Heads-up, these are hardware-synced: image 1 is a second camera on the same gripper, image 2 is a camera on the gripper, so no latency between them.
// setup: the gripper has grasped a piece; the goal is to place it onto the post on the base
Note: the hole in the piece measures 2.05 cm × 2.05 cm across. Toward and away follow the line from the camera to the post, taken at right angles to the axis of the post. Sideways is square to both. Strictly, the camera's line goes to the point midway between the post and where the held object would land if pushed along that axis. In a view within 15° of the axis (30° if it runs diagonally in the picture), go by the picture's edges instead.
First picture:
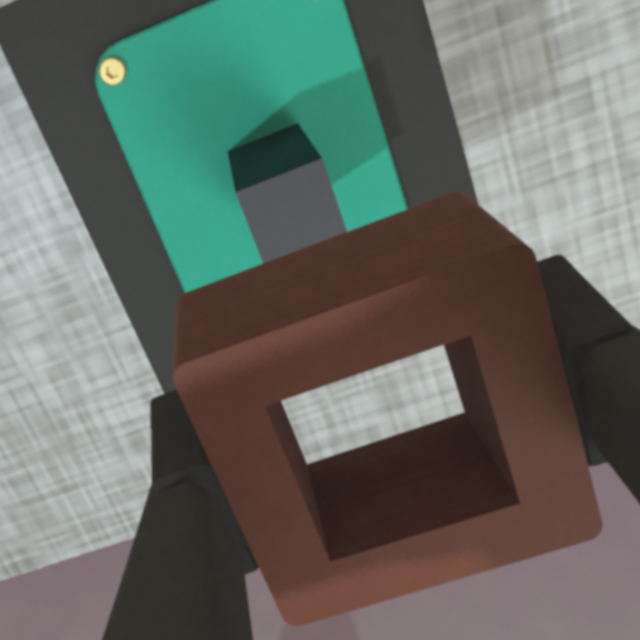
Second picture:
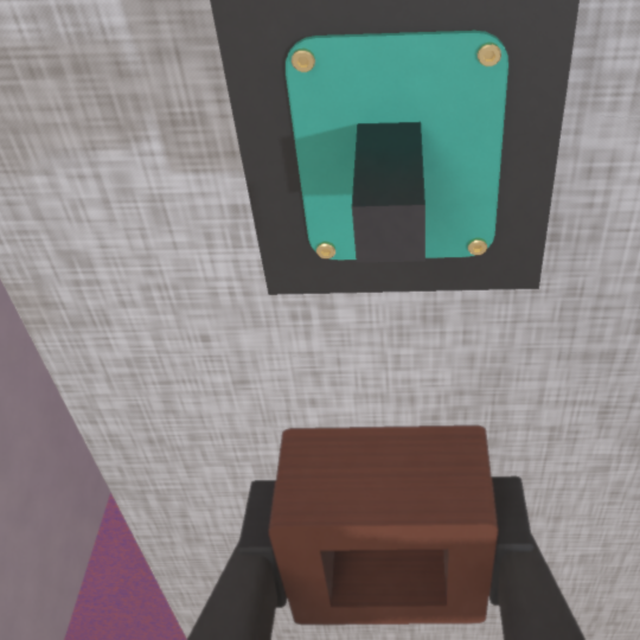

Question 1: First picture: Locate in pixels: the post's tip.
[293, 216]
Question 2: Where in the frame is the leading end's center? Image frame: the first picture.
[360, 371]
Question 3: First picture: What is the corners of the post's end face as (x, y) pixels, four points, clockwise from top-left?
[235, 192], [322, 158], [350, 240], [266, 272]
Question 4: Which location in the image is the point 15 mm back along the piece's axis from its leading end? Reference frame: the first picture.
[387, 436]
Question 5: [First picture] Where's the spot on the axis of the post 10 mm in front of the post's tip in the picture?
[299, 231]
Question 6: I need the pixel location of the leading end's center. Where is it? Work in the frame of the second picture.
[387, 482]
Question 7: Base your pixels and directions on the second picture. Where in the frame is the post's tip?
[389, 234]
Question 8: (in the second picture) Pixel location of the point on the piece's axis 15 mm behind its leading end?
[386, 558]
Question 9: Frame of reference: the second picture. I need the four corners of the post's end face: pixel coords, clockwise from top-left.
[351, 206], [425, 204], [425, 261], [356, 262]
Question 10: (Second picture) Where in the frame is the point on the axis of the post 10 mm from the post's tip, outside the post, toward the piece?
[389, 260]
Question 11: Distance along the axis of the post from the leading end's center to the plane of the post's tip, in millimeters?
71.5 mm
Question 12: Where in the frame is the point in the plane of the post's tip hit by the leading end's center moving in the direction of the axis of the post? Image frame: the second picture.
[388, 239]
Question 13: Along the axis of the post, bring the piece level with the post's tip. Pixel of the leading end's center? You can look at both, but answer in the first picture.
[292, 209]
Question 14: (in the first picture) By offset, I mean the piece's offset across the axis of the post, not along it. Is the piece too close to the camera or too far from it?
Too close
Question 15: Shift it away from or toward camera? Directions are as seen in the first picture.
Away
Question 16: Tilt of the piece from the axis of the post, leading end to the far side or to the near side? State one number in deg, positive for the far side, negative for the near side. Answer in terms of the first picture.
0
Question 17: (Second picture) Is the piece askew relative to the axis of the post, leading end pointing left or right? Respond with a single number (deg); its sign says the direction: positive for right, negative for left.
0
